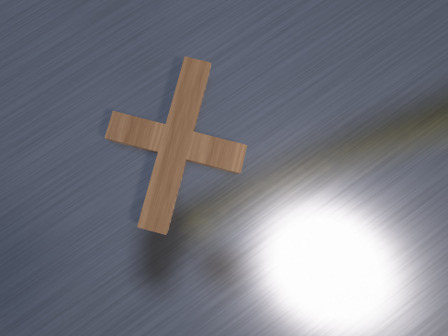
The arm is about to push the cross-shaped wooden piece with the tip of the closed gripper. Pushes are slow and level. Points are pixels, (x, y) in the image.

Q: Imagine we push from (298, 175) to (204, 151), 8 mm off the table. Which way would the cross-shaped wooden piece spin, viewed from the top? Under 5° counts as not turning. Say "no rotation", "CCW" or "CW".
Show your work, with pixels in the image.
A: In the image, it goes mostly left.
The center of mass is at (176, 143).
The push's line passes through the center of mass.
Pushing left, through the center of mass, slides it with almost no turn.
Answer: no rotation
